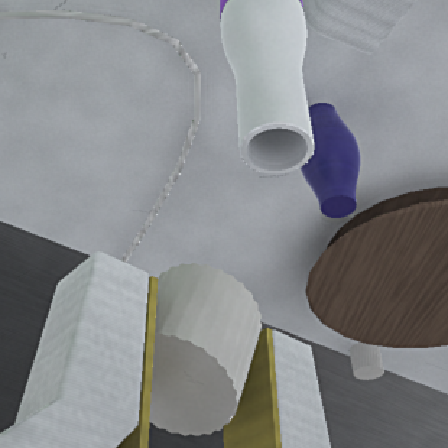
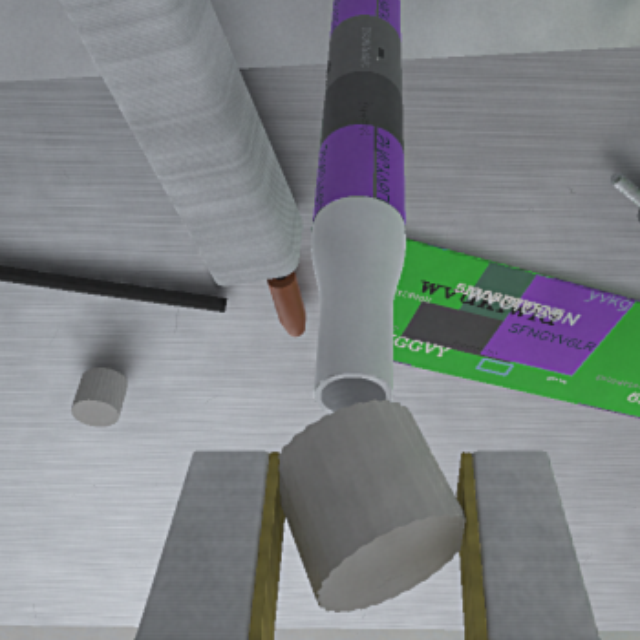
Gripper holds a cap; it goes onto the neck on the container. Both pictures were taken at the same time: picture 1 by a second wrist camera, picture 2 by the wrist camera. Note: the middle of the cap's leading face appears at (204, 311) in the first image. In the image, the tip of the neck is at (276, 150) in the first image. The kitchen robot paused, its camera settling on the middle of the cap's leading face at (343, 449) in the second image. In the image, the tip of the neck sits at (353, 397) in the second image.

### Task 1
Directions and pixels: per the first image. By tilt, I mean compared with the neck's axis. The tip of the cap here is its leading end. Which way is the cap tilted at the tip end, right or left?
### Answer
Right
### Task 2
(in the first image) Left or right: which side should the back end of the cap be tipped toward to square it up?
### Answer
Right
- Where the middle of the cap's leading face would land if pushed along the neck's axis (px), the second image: (349, 316)
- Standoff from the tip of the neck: 0.0186 m
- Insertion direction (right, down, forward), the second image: [0.00, -0.67, 0.74]
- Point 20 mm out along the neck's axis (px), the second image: (348, 537)
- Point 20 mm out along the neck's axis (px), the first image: (289, 265)
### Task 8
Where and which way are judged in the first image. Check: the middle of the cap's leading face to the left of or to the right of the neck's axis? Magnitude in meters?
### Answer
0.0116 m left
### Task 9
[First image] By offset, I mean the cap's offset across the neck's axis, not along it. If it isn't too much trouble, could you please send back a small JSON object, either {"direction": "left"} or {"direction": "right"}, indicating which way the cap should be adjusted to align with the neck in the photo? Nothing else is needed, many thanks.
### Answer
{"direction": "right"}
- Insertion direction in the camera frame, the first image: [0.00, -0.67, 0.74]
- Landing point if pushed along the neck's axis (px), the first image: (204, 207)
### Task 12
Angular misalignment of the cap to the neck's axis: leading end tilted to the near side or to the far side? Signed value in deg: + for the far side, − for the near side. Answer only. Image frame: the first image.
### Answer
19
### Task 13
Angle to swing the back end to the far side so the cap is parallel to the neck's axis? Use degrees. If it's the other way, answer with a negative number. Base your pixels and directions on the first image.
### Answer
19
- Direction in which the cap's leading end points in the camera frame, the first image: [0.28, -0.40, 0.87]
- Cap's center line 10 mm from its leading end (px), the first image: (181, 364)
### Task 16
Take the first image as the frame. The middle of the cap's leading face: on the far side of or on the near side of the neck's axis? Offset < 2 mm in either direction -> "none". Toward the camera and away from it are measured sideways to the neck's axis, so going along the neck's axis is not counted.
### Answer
Far side
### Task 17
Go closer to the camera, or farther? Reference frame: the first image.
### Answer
Closer.
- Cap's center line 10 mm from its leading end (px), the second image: (381, 532)
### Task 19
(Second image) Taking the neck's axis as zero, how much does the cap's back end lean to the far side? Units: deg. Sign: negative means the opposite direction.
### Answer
1
